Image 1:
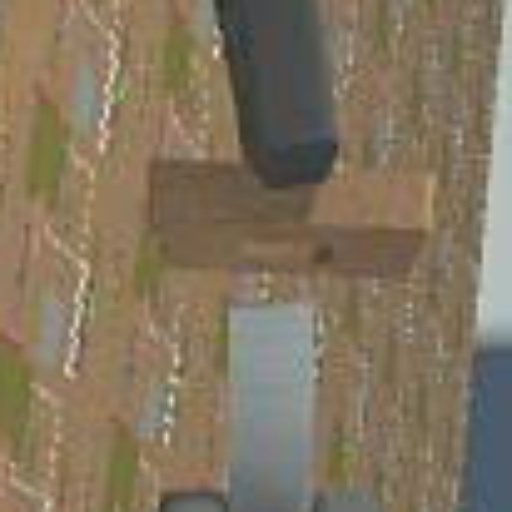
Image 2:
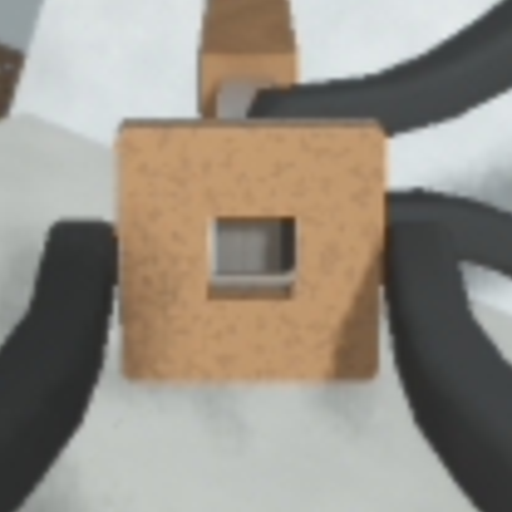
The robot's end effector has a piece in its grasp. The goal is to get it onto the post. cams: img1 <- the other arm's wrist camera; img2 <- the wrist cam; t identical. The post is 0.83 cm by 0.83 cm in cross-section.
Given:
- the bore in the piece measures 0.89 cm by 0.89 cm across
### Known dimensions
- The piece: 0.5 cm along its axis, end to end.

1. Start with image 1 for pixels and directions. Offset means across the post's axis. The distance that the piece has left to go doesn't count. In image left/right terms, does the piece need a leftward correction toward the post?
Yes
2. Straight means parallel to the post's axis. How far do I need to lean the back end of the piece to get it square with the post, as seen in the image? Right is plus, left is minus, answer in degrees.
-3°
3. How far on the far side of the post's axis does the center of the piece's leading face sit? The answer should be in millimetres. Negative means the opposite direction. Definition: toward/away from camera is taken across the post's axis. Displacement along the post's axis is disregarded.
0.0
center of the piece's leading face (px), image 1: (287, 252)
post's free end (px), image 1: (270, 308)
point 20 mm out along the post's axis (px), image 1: (270, 108)
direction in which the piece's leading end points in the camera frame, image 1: [-0.05, 1.00, 0.04]
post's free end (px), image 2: (248, 241)
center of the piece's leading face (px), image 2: (249, 243)
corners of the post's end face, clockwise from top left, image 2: (216, 210), (281, 210), (280, 271), (217, 271)
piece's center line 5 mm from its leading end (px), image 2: (250, 257)
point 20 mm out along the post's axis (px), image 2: (249, 310)
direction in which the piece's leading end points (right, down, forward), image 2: [-0.01, -0.35, 0.94]
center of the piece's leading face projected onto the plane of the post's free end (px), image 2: (249, 226)
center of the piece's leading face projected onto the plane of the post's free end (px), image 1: (287, 308)
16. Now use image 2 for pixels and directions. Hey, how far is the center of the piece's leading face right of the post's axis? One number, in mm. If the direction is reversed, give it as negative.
0.1
